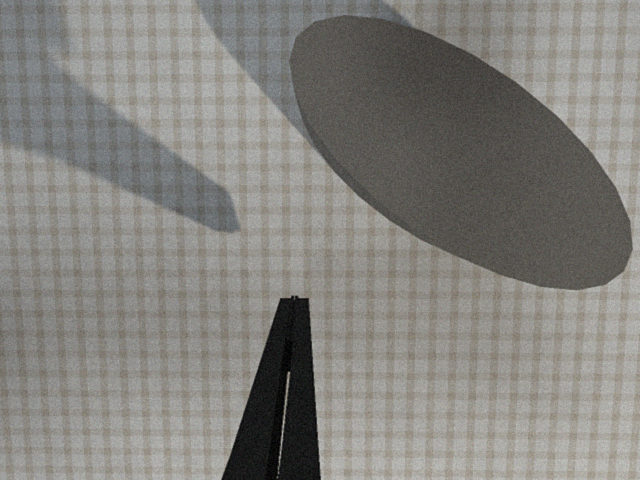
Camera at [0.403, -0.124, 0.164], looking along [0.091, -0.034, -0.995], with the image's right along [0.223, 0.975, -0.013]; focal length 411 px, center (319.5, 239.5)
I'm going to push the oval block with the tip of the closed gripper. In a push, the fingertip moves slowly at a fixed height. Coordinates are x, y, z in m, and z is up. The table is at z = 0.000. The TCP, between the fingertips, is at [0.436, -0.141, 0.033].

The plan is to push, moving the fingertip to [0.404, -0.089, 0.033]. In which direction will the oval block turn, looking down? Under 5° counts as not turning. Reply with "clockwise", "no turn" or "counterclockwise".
no turn
